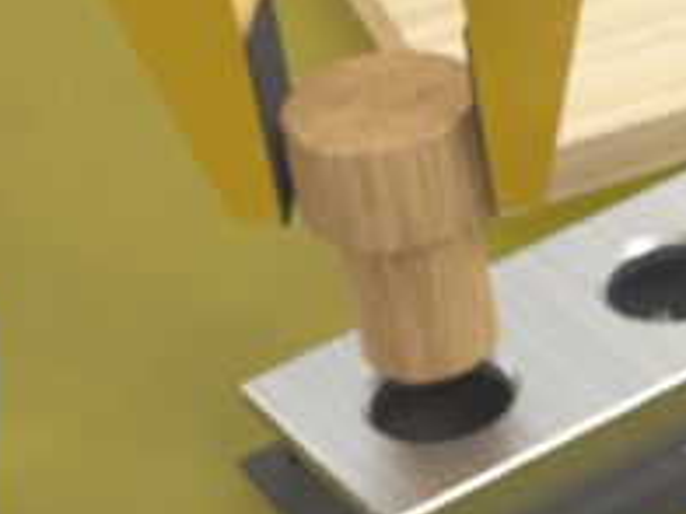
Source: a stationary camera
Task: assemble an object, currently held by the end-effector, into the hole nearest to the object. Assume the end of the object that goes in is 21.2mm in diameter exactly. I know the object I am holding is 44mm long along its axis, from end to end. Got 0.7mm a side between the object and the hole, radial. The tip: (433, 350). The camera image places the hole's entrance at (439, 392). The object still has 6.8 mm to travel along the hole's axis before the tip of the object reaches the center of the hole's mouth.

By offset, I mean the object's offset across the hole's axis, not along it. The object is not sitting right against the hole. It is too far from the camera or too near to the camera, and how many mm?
Too far from the camera, by 1.7 mm.

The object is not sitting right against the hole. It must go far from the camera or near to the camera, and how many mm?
Near to the camera, by 1.7 mm.

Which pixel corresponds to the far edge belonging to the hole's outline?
(431, 350)

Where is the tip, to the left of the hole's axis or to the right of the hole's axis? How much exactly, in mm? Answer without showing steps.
0.3 mm right

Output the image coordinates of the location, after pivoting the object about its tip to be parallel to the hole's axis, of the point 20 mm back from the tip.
(412, 242)

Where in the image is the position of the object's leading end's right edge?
(488, 339)

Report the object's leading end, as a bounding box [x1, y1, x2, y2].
[378, 318, 488, 382]

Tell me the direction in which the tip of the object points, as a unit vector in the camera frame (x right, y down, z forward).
[0.12, 0.83, 0.55]

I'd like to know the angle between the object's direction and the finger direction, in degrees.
5

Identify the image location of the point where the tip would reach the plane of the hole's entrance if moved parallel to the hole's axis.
(440, 385)
